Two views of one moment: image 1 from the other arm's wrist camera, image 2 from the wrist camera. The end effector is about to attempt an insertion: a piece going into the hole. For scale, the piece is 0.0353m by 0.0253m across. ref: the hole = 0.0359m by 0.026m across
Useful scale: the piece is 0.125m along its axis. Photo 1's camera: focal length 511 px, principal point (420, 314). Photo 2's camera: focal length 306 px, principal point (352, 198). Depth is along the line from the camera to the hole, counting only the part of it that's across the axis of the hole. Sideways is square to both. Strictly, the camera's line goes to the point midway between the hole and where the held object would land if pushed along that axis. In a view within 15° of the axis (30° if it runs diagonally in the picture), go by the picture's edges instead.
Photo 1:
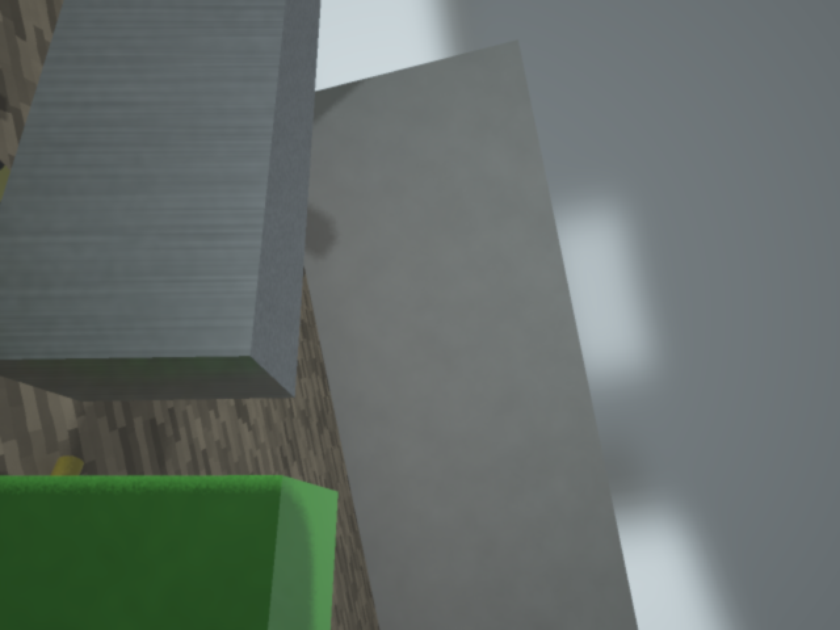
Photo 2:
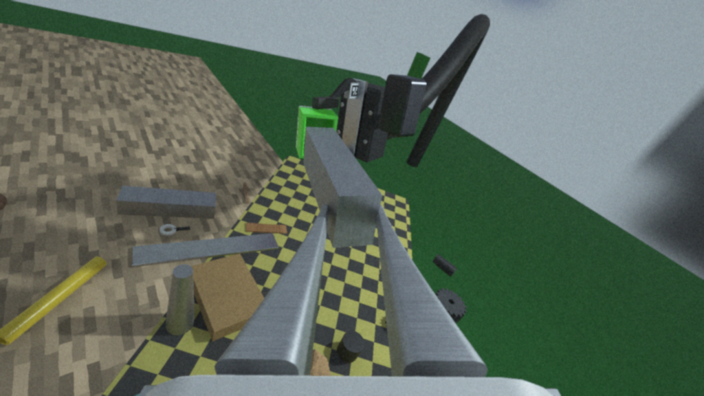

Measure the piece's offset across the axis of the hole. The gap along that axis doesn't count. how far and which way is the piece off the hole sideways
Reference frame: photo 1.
2 mm left

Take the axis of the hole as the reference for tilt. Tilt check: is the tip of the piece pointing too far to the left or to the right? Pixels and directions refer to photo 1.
right

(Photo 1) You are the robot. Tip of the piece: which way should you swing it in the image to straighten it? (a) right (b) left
b

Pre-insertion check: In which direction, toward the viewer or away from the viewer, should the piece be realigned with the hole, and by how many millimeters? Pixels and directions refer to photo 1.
Toward the viewer, 4 mm

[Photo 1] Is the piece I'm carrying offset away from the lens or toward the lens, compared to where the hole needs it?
It's offset away from the lens.
